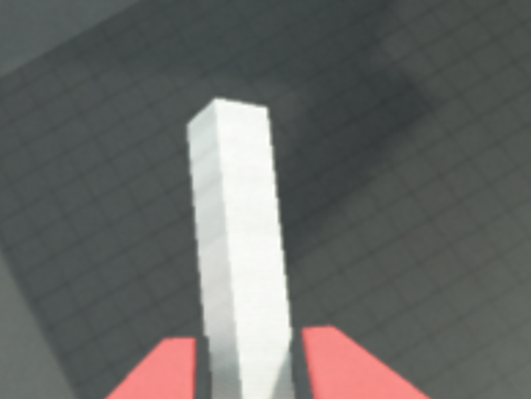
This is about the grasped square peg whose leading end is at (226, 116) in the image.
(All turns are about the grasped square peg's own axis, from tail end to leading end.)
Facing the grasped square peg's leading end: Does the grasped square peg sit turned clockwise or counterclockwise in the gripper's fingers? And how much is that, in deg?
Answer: 32 deg counterclockwise
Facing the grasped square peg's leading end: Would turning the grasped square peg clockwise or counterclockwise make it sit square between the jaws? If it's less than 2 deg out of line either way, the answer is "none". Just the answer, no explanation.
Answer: Clockwise
